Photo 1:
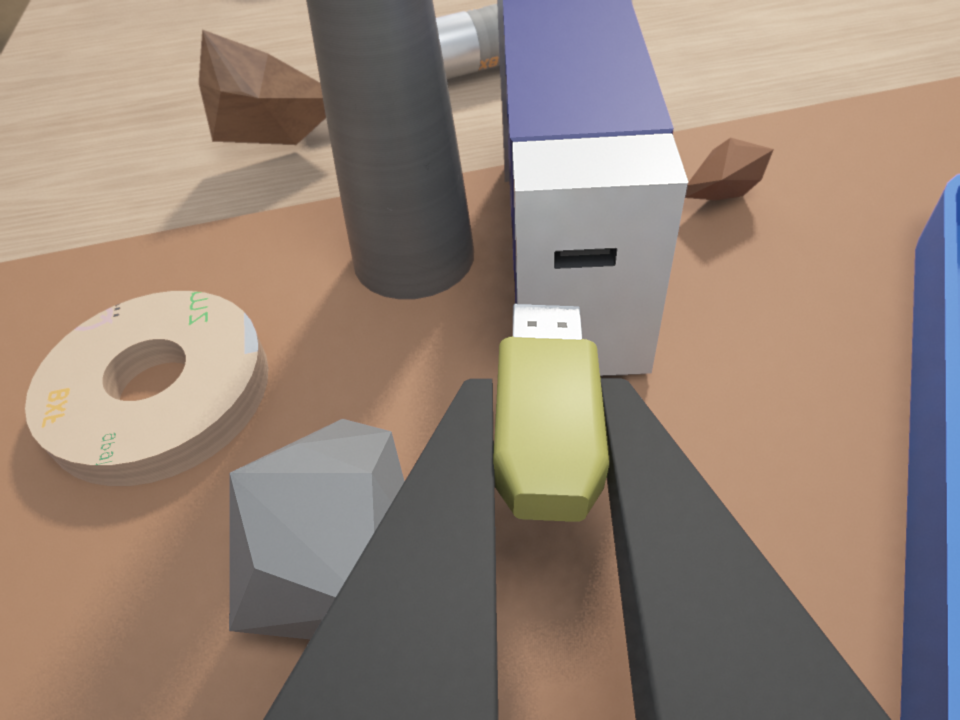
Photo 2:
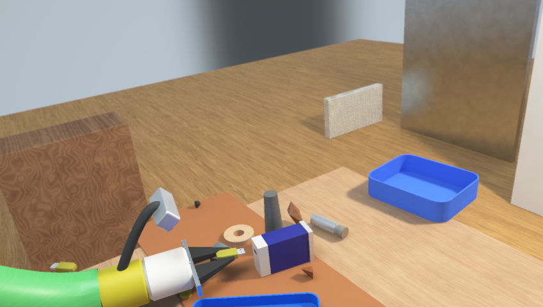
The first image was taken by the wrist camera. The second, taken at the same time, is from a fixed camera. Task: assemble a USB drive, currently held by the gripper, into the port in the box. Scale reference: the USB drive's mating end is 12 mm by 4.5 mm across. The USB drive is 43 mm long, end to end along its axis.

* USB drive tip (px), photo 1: (545, 314)
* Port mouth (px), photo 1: (585, 258)
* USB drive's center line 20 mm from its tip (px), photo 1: (547, 390)
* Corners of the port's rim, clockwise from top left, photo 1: (554, 250), (617, 247), (615, 266), (553, 269)
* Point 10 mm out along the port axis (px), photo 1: (590, 293)
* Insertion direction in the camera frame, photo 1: [0.00, -0.75, 0.66]
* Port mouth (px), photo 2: (255, 251)
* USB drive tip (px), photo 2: (244, 251)
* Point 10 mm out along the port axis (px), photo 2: (249, 253)
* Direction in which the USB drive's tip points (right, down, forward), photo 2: [0.95, -0.10, 0.30]
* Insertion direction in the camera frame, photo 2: [0.93, -0.22, 0.30]
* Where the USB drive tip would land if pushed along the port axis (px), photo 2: (253, 248)
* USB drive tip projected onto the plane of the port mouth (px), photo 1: (541, 262)
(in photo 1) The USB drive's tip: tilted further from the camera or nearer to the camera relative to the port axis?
Further
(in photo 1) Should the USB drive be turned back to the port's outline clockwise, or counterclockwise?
counterclockwise
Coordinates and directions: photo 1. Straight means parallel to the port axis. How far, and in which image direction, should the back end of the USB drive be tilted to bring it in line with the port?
2° to the right
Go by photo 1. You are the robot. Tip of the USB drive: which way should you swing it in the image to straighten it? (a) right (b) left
b
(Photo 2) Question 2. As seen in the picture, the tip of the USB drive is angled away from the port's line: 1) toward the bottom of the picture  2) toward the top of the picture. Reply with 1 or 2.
1
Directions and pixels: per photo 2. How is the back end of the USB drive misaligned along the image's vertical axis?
Tilted up
